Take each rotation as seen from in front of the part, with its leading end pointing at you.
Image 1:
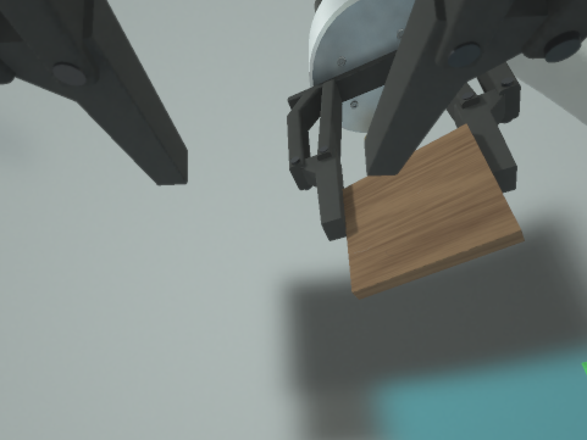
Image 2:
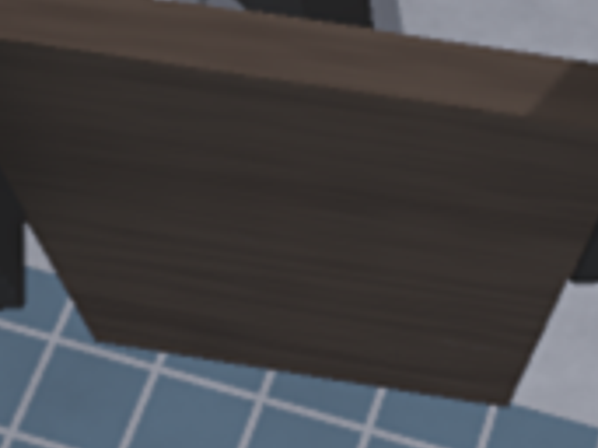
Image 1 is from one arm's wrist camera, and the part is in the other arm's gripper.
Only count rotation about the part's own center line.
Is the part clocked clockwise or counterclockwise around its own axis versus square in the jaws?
counterclockwise
